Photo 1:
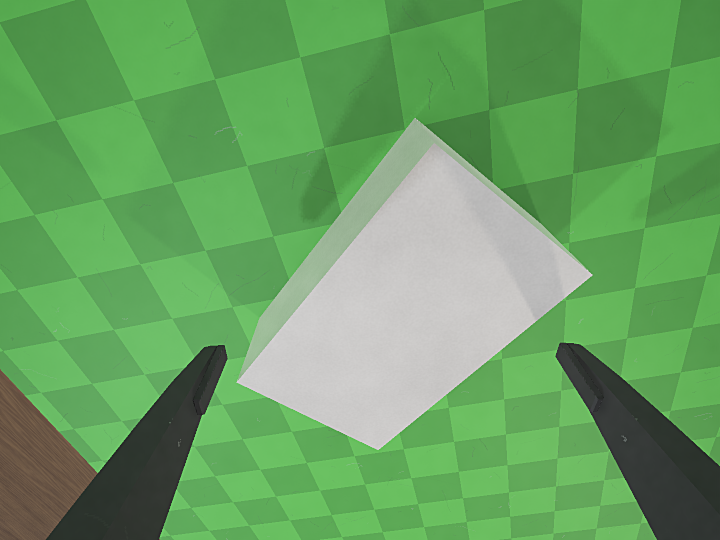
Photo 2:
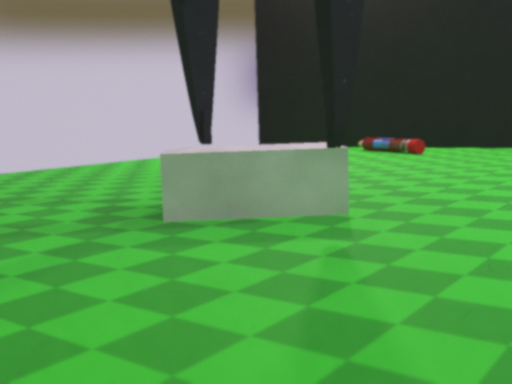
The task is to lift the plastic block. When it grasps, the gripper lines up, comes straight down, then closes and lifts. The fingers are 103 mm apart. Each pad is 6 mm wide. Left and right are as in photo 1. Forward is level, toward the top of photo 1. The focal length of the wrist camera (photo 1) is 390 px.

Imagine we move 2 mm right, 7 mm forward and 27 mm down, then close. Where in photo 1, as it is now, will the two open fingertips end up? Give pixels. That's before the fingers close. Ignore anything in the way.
[251, 285] and [534, 283]

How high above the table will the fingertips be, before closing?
9 mm

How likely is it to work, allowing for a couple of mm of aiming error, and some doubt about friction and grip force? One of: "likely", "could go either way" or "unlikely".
likely
